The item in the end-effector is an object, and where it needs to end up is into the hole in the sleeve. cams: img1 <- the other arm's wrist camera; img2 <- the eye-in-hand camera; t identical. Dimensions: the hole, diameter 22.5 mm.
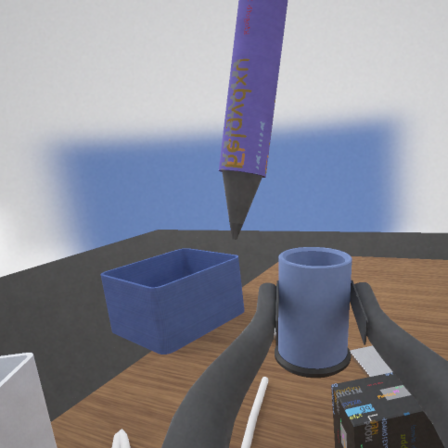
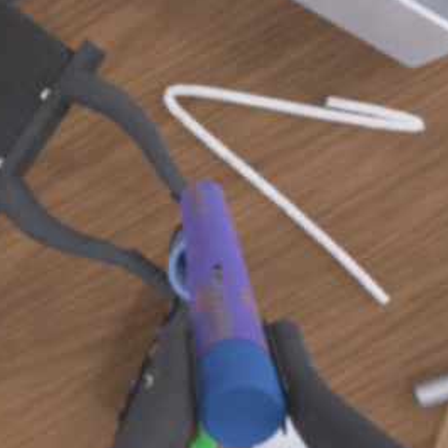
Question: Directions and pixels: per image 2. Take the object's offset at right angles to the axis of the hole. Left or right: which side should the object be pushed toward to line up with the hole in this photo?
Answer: right

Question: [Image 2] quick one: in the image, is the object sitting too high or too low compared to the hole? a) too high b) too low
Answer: a

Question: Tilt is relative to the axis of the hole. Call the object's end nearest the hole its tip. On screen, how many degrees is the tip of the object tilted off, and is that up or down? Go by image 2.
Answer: 11°, up

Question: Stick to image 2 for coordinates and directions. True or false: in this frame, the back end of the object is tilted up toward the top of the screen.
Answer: False

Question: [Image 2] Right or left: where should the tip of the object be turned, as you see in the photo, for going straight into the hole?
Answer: right
